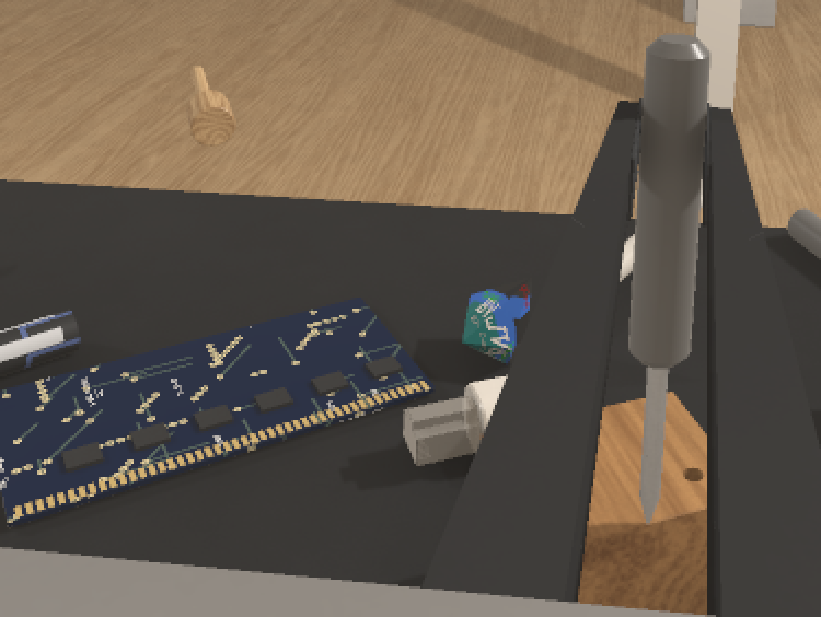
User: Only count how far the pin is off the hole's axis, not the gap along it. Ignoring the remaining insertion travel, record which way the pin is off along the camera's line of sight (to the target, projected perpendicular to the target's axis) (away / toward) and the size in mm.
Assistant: Toward, 14.3 mm
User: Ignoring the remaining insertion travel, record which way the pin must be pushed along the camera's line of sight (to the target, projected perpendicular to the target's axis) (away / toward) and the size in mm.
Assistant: Away, 14.3 mm
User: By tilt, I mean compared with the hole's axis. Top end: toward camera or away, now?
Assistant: away
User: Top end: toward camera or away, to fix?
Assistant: toward
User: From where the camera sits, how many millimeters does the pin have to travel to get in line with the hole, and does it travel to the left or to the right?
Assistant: 7.5 mm, to the right
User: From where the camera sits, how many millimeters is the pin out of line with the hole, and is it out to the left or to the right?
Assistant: 7.5 mm, to the left
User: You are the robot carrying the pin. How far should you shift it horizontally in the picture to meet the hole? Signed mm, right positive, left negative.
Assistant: +7.5 mm
